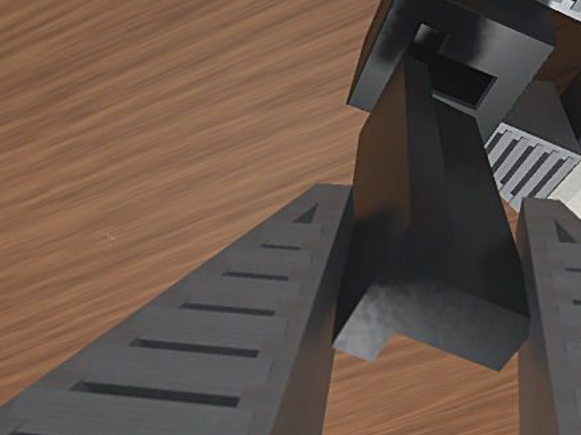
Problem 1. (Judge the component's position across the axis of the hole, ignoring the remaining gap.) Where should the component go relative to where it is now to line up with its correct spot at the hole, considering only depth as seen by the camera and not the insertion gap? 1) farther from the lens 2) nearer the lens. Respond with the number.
1

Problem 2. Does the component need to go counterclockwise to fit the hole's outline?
Yes

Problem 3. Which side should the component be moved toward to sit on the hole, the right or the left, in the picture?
right

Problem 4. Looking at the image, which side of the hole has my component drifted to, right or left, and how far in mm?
Left, 4 mm

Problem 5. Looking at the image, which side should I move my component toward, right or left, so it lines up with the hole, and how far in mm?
Right, 4 mm

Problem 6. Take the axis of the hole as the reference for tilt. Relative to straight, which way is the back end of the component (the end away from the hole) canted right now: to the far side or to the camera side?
Camera side

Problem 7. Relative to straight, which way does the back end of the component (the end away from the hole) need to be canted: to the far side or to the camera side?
Far side

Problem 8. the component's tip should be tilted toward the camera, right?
yes

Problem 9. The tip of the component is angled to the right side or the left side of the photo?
It is angled to the left side.

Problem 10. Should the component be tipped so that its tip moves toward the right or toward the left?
Its tip should move toward the right.
